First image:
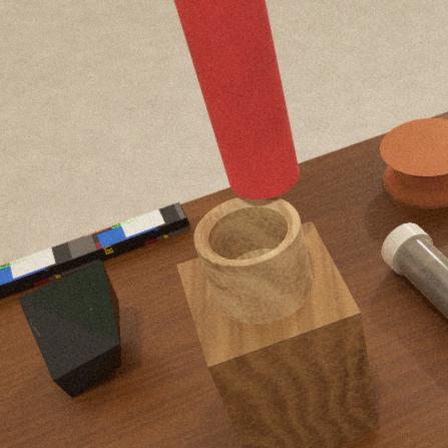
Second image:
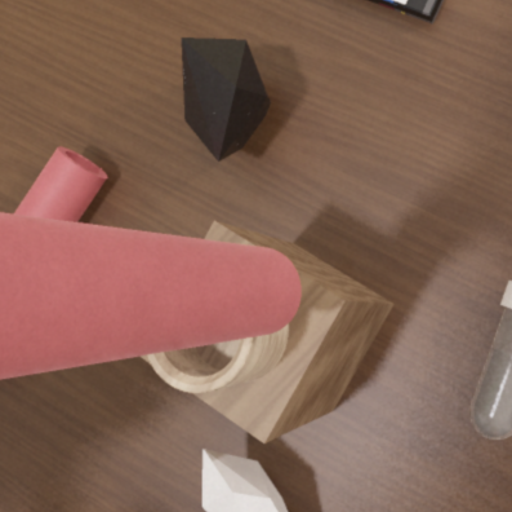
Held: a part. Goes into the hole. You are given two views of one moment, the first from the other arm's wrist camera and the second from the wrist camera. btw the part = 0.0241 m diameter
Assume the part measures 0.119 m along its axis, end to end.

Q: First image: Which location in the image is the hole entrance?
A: x=246, y=227

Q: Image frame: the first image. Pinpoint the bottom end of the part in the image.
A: x=264, y=176

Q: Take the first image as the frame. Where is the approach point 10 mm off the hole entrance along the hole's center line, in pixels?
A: x=239, y=203

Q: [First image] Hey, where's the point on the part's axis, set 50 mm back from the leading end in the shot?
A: x=230, y=40

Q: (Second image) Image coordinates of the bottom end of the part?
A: x=260, y=291

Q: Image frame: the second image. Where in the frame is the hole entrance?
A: x=195, y=332

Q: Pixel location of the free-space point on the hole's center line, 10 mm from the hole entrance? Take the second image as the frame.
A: x=177, y=333

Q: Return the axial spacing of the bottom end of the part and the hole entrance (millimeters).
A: 2.7 mm

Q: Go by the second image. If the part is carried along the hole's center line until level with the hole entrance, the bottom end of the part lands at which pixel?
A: x=264, y=291

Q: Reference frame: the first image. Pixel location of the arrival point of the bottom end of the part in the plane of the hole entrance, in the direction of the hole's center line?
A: x=265, y=182

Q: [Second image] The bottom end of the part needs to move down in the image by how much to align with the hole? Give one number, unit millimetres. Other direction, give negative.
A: +11.5

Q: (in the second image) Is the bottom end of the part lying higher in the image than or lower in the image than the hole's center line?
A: higher

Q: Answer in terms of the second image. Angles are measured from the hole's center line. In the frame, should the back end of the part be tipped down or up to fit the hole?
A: up

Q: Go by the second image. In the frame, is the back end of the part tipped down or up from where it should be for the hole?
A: down

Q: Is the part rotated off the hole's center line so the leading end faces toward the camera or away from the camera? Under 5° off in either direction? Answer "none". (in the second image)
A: none

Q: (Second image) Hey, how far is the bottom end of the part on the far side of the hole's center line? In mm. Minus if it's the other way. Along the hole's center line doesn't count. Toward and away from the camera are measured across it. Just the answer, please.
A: -20.7

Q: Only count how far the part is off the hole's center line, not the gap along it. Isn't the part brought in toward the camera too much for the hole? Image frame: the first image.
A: No
